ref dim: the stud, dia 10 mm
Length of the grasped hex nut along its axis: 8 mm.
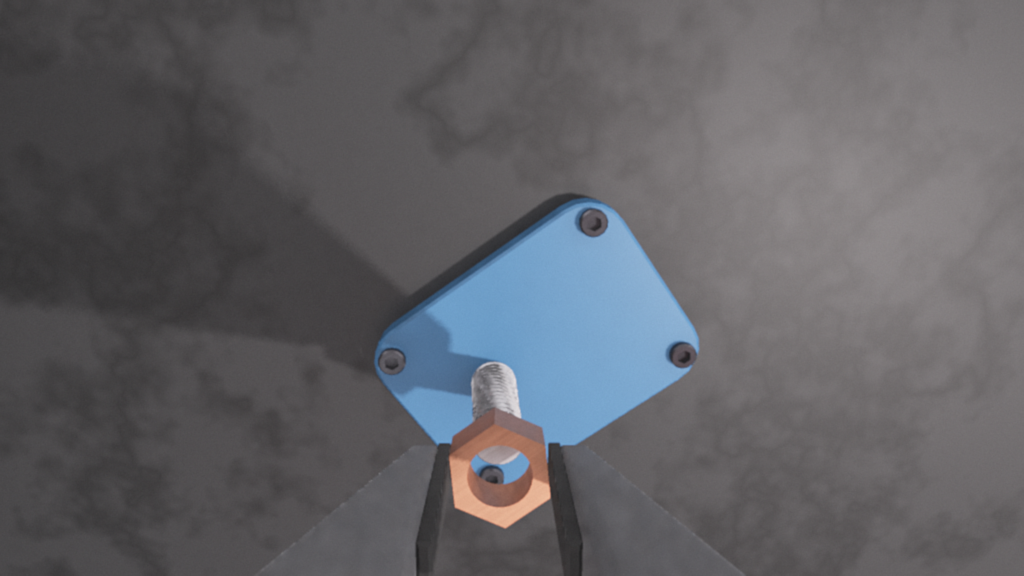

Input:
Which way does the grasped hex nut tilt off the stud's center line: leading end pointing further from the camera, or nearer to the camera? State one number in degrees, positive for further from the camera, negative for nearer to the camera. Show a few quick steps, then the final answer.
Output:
If it were straight, the grasped hex nut would be seen about 33° from end-on
It's seen about 24° from end-on
Its tail end leans 33 - 24 = 9° nearer to the camera, so its leading end points further from the camera
Answer: 9
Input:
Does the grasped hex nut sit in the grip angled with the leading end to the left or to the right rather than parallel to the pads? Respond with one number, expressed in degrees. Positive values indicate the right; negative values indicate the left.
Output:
0
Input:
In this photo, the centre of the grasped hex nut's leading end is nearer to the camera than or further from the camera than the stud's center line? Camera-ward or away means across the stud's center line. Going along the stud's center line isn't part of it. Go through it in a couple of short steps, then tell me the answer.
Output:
Leading end at [500, 455], stud at [498, 443]
Gap along the axis ≈ 5.5 mm
Pushed straight on, it lands at [498, 439]
Its miss has a component of 4.3 px nearer to the camera
Scale that way ≈ 4.66 px/mm
Offset = 4.3 / 4.66 = 0.9 mm
Answer: Nearer
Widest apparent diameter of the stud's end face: 51 px
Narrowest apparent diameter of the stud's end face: 44 px
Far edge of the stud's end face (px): [500, 465]
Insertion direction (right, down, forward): [-0.06, -0.31, 0.95]
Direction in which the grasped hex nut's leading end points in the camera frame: [-0.02, -0.16, 0.99]
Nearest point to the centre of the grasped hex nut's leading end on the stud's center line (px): [499, 460]
